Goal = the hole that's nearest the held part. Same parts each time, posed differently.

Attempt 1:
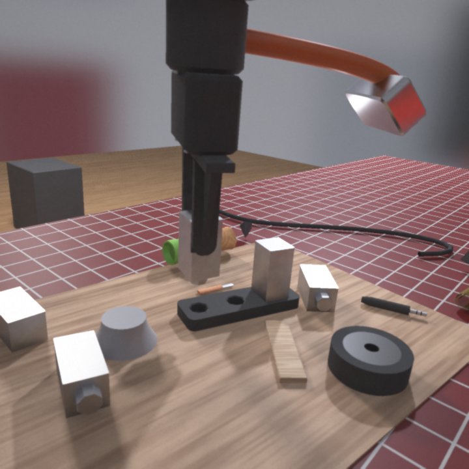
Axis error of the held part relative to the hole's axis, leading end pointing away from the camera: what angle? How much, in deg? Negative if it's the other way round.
4
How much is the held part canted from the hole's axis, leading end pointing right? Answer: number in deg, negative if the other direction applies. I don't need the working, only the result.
0
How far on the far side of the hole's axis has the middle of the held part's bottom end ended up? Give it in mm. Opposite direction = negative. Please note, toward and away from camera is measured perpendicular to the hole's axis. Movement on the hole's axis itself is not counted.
-4.0
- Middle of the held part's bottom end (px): (198, 280)
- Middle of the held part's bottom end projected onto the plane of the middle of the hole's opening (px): (196, 310)

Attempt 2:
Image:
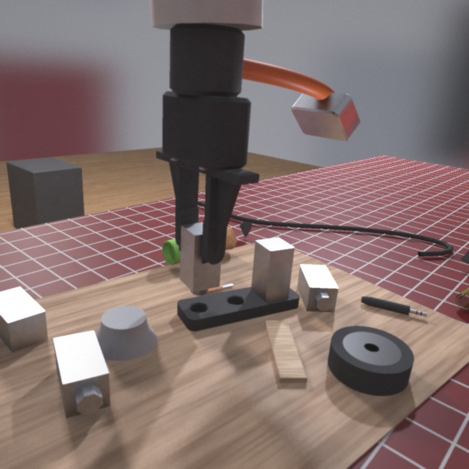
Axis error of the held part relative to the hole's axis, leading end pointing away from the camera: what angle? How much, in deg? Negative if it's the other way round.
0
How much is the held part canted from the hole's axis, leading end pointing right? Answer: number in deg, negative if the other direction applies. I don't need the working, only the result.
0
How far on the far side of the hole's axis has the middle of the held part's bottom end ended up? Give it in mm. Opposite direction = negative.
6.2
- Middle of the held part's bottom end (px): (199, 291)
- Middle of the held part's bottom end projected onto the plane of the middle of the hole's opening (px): (198, 303)

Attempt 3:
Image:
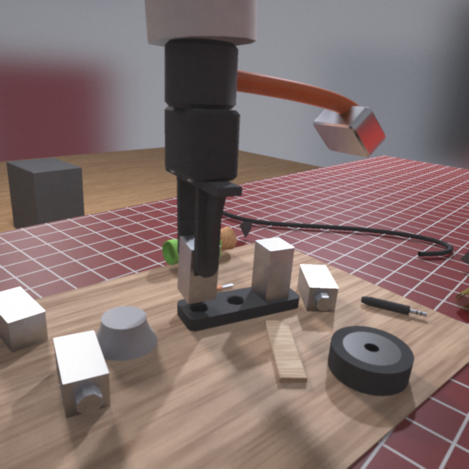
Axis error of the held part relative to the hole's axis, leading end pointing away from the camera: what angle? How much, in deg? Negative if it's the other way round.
4
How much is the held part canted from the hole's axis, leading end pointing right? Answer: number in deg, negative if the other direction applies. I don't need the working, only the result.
-2
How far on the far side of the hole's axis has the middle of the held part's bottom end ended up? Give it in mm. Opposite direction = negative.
5.1
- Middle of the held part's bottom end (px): (195, 301)
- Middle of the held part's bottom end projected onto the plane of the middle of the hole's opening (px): (195, 304)

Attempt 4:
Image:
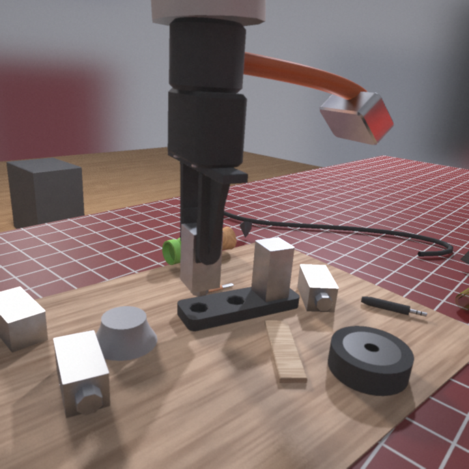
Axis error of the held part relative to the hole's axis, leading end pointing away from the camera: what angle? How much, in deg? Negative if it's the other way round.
0
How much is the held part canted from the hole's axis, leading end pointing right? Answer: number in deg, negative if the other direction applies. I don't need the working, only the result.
0
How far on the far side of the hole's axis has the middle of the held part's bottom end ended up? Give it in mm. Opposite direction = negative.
0.0
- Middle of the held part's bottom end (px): (199, 292)
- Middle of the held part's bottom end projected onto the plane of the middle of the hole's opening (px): (198, 307)

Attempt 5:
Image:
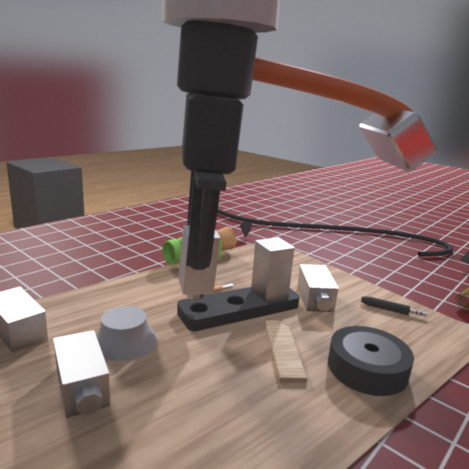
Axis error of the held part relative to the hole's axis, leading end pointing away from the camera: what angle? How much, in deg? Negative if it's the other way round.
1
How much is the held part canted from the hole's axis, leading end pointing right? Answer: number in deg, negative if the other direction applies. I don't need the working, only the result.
-3
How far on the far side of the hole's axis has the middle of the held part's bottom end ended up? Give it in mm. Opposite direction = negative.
-1.9
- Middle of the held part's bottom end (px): (194, 295)
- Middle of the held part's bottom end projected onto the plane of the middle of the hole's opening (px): (194, 308)

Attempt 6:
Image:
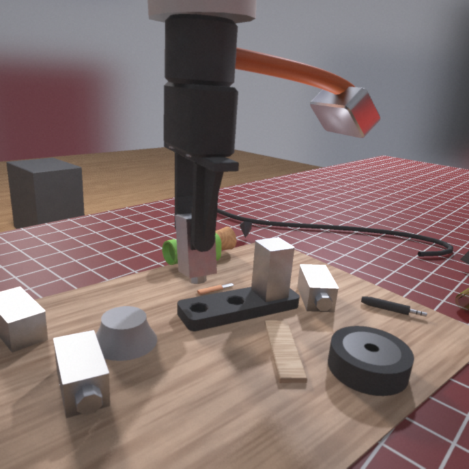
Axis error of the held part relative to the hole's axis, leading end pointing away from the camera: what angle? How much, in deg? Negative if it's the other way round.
-9
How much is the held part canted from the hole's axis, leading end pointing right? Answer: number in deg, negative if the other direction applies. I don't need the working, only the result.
5
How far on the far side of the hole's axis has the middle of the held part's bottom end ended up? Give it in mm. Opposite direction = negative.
10.7
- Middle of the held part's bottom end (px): (197, 281)
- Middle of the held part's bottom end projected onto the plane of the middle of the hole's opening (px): (197, 300)

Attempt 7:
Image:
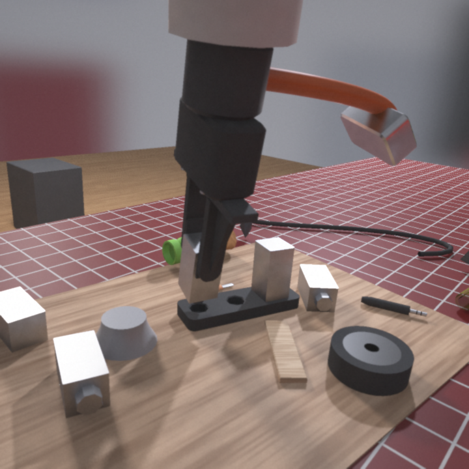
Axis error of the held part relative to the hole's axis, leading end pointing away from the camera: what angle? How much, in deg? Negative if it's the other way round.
12
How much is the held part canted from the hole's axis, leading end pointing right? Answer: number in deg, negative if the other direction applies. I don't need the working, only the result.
-5
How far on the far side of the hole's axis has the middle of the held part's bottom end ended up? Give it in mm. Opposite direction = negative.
-0.1
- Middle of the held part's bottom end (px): (196, 298)
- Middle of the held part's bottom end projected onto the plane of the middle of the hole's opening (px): (196, 307)

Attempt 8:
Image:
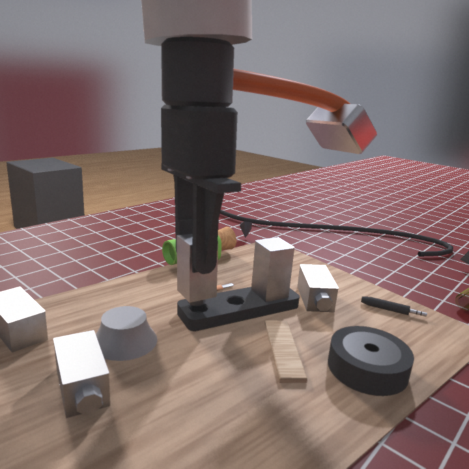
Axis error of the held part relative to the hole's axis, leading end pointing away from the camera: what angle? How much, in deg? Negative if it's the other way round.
-3
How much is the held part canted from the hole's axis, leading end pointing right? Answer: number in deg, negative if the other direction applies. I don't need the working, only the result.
1
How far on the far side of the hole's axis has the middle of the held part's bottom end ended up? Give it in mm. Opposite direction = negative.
2.6
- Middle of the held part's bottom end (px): (196, 302)
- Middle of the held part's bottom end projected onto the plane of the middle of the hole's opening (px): (196, 305)
